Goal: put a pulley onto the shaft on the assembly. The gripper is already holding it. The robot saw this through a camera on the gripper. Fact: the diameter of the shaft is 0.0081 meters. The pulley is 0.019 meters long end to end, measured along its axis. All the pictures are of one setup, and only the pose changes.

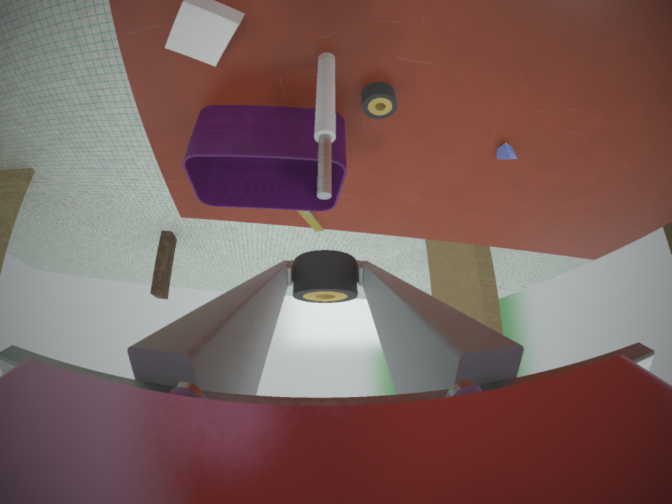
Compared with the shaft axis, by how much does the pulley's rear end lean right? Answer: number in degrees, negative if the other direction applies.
0.0

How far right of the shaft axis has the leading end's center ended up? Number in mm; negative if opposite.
0.6

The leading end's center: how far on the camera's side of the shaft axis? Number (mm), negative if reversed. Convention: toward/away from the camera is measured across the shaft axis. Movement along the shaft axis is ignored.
-0.4
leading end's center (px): (325, 260)

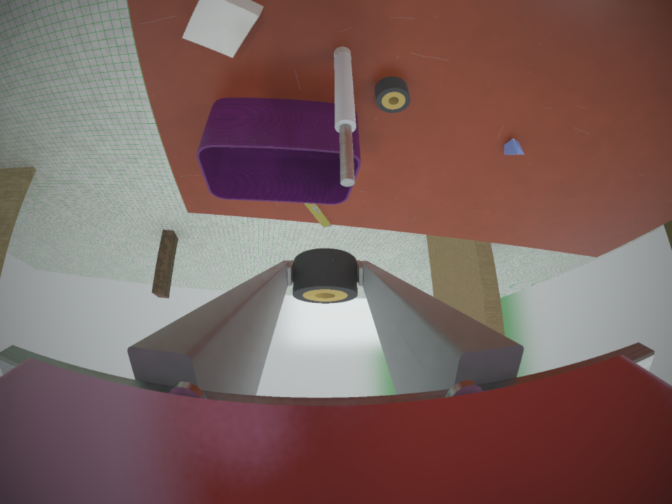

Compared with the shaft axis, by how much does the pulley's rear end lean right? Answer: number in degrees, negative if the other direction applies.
-0.1

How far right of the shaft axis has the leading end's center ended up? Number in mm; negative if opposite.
-12.7

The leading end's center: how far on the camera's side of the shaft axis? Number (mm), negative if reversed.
-1.5
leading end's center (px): (325, 260)

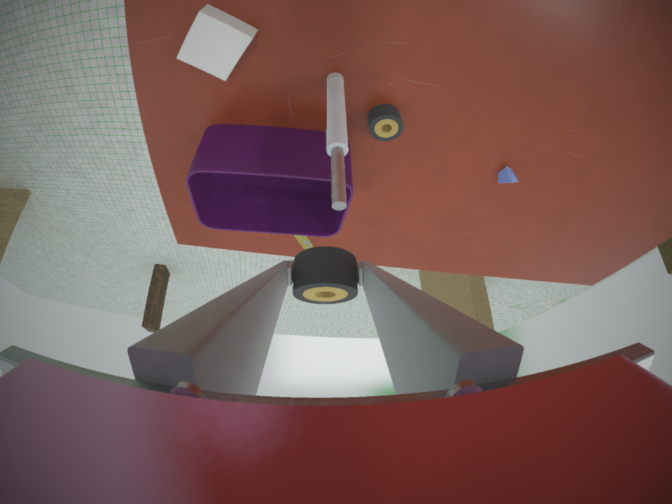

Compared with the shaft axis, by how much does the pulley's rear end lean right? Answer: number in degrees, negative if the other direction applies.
-0.1

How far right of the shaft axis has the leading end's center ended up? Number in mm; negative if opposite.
-7.8

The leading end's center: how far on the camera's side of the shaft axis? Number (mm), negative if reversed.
-6.9
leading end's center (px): (325, 260)

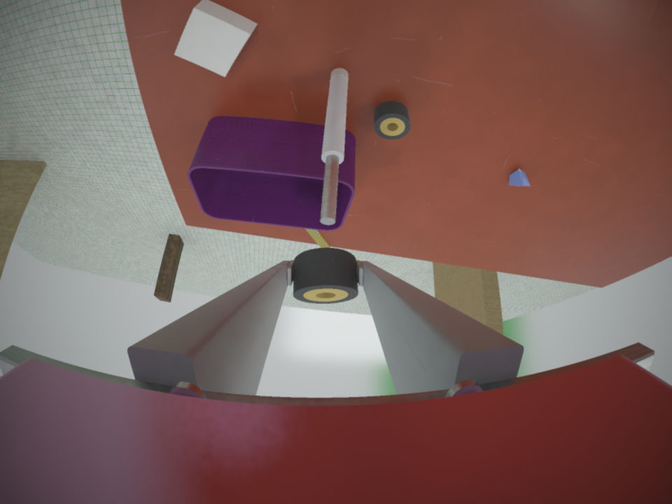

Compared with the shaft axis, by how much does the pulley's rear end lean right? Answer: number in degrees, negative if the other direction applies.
4.9

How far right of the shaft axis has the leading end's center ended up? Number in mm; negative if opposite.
-0.1

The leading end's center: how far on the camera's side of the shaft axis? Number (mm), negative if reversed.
-2.2
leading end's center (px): (324, 260)

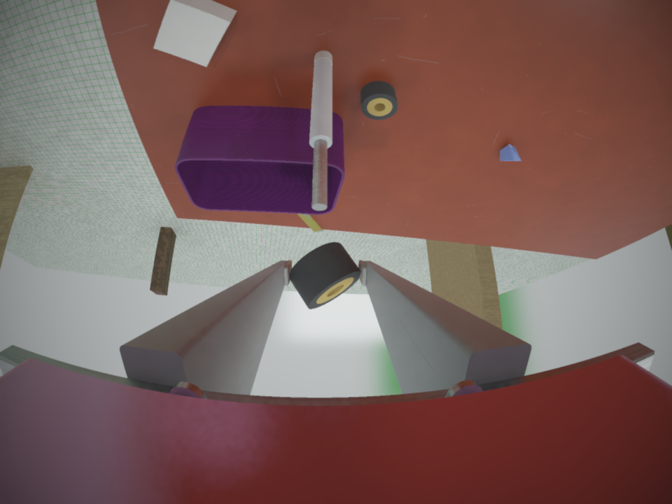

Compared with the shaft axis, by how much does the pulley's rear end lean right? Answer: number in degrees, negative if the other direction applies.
32.5

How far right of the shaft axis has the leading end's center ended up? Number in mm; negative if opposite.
-1.8

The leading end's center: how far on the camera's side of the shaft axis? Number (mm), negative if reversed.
-5.7
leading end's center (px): (315, 261)

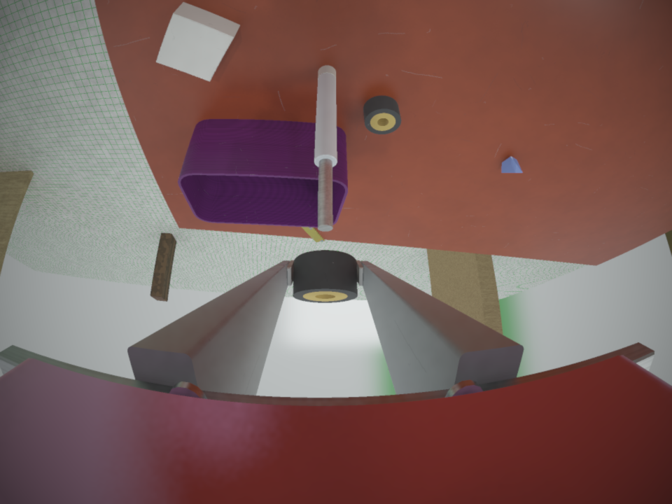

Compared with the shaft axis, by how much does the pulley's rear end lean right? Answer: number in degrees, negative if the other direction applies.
0.0

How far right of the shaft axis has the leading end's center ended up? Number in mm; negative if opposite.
0.0

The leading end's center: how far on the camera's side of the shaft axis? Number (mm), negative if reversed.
0.0
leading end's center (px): (325, 260)

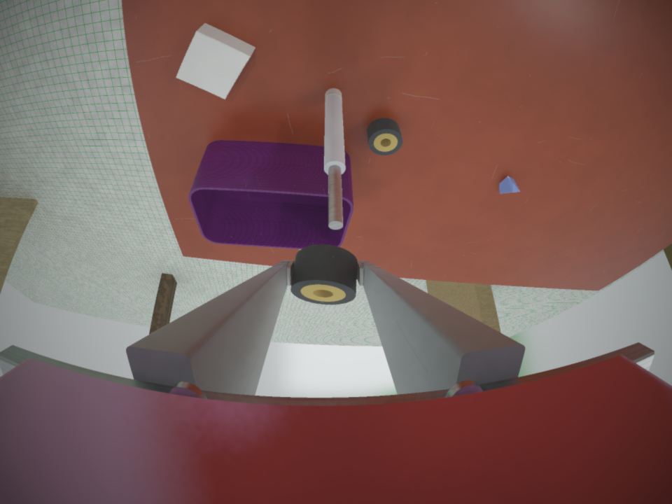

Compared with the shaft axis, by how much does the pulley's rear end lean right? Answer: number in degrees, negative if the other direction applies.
-5.3

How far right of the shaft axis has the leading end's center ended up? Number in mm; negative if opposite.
-5.1

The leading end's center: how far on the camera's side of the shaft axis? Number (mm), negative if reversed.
0.7
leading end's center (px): (326, 259)

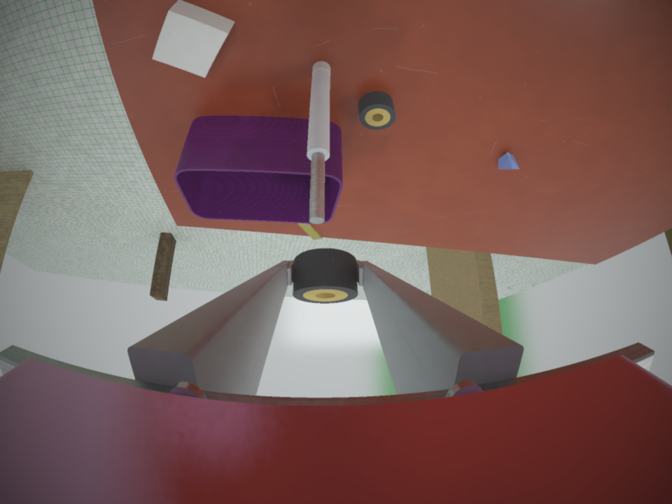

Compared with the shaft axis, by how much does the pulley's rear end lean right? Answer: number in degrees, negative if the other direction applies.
0.3

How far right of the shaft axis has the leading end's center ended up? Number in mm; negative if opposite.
4.5

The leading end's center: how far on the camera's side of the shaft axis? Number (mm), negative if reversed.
-1.7
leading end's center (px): (325, 260)
